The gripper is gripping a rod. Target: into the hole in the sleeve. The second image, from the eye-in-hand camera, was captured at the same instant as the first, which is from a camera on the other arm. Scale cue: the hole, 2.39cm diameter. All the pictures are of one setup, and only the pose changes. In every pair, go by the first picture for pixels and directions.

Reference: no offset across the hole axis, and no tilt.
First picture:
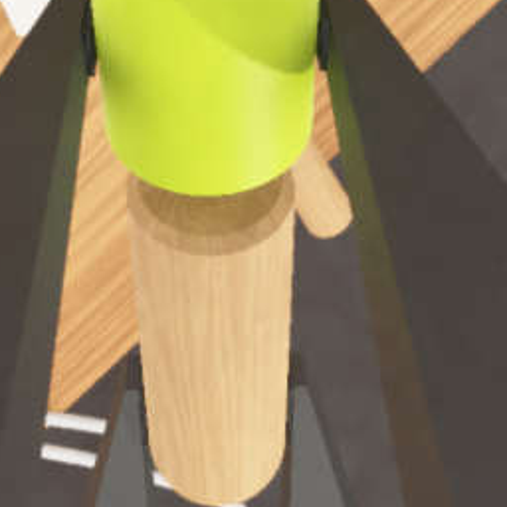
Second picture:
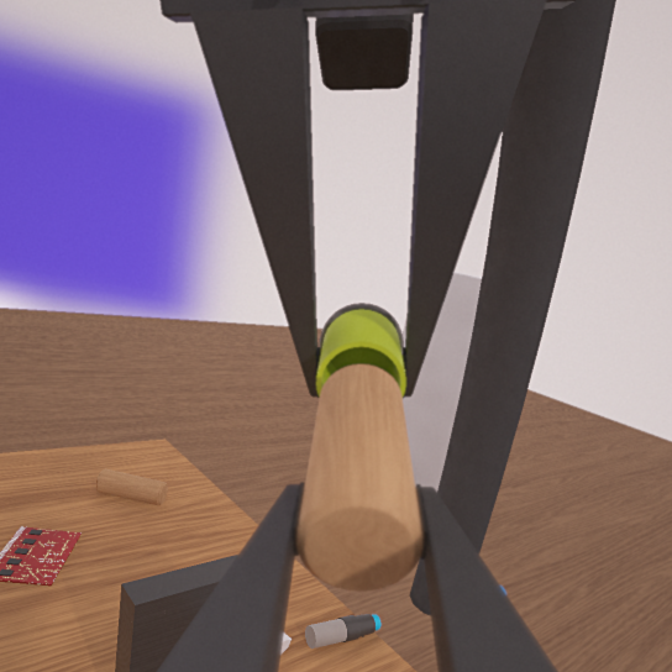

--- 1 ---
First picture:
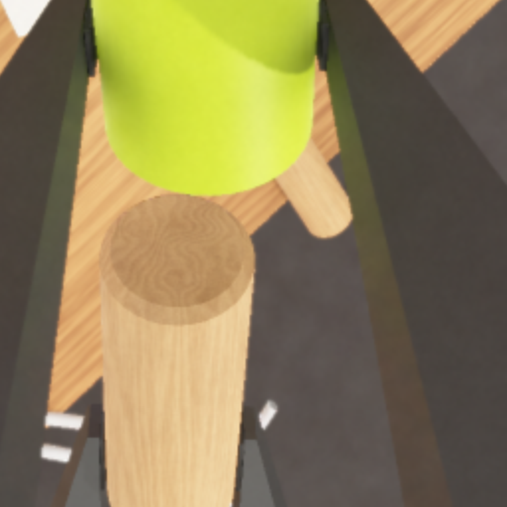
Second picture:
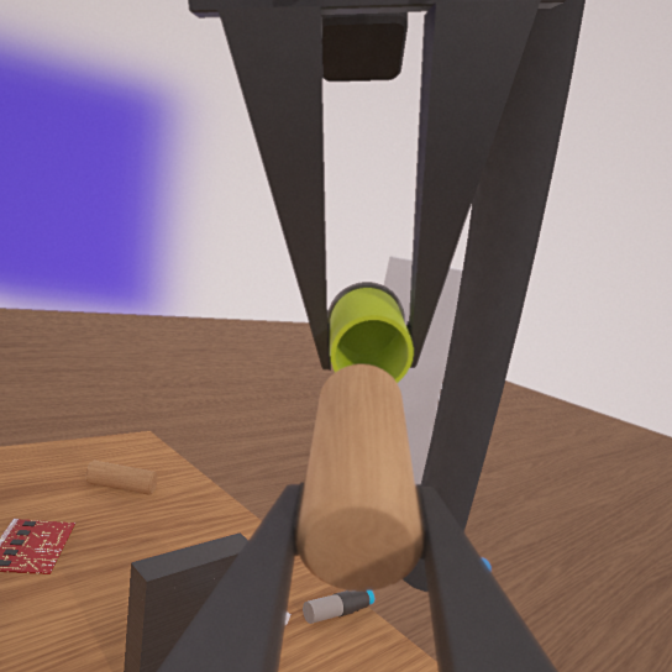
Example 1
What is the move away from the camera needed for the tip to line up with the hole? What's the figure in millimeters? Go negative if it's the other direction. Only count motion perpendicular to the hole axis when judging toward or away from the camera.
-2.4

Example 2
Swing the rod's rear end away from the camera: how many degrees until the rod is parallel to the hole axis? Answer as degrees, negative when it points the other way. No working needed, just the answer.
1

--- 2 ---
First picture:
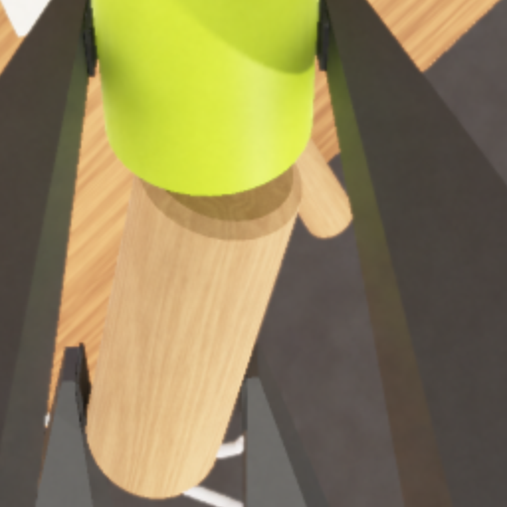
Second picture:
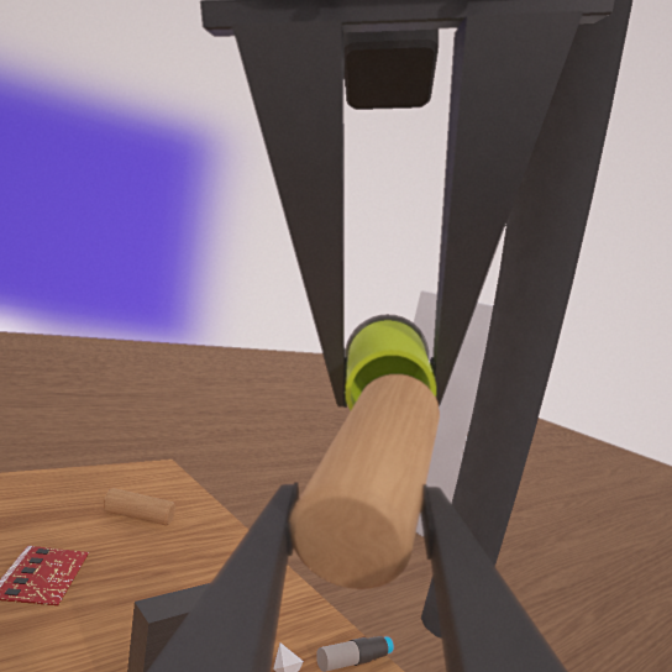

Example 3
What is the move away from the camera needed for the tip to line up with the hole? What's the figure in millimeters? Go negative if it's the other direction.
-1.4

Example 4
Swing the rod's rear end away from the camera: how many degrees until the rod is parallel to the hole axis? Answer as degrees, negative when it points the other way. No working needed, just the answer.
1
